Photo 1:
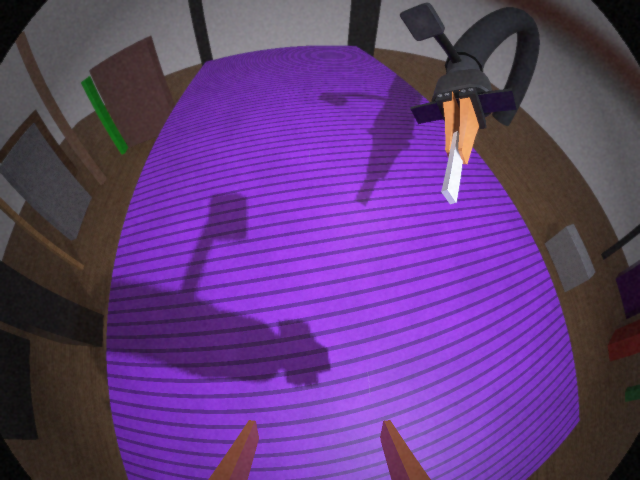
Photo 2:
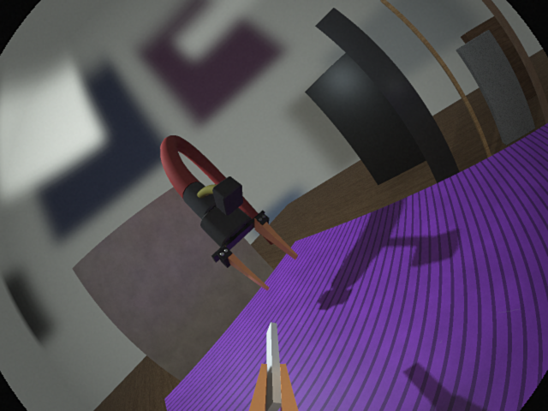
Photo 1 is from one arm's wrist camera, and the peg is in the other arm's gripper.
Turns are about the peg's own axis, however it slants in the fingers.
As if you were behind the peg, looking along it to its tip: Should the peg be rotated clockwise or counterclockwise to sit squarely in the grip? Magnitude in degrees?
counterclockwise, 17°

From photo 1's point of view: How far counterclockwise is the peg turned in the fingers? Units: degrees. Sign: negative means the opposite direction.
+17

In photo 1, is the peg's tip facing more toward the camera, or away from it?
toward

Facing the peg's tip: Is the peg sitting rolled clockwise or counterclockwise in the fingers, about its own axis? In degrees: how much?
counterclockwise, 17°

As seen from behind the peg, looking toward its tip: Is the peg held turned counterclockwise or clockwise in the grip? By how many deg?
clockwise, 17°
